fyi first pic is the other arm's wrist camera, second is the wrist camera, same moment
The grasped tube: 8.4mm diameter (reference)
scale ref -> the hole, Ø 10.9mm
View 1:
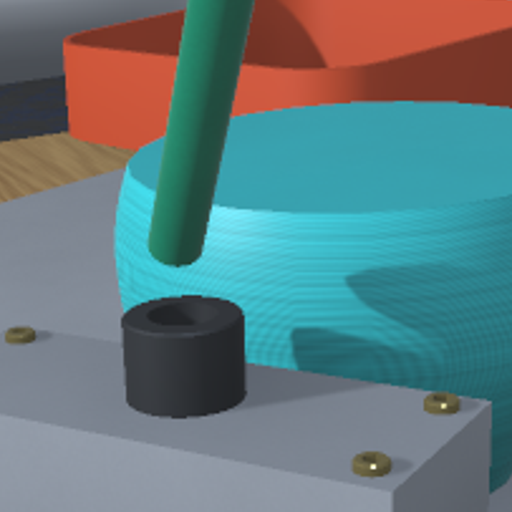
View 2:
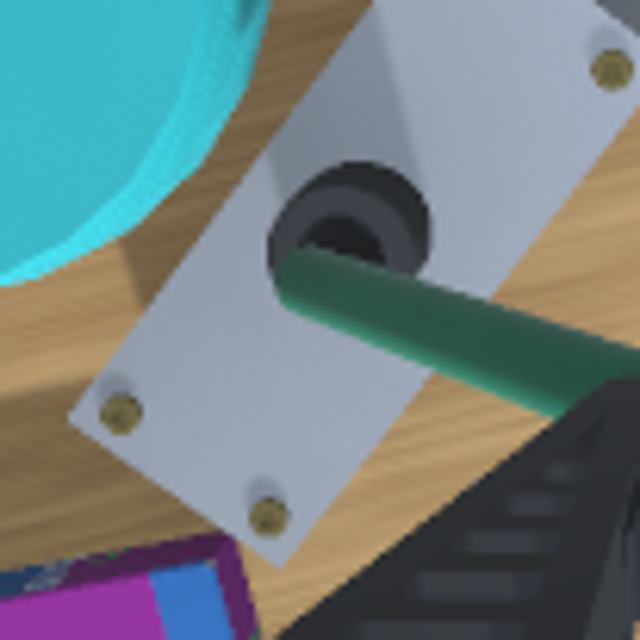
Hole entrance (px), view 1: [182, 314]
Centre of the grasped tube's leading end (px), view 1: [175, 245]
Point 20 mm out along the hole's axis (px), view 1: [175, 185]
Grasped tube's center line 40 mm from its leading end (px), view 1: [214, 37]
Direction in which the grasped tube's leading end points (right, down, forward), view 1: [-0.05, 0.58, 0.81]
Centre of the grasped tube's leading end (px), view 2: [308, 281]
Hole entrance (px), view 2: [340, 256]
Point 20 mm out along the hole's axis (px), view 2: [304, 300]
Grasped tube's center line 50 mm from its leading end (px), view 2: [472, 340]
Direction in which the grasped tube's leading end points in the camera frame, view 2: [-0.52, -0.08, 0.85]
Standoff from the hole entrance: 10 mm
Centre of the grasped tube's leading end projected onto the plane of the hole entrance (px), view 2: [326, 259]
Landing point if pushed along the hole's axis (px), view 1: [178, 310]
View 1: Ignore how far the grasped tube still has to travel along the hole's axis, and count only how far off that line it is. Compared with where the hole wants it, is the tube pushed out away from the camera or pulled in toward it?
Pushed out
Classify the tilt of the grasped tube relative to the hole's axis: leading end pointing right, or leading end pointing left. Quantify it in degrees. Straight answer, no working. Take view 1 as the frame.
Left, 9°
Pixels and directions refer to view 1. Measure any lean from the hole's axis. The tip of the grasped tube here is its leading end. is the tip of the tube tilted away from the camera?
yes
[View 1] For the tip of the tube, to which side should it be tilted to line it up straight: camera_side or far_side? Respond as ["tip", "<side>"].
["tip", "camera_side"]
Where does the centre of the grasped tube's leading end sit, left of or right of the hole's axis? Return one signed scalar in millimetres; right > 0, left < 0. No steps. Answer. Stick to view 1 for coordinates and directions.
-1
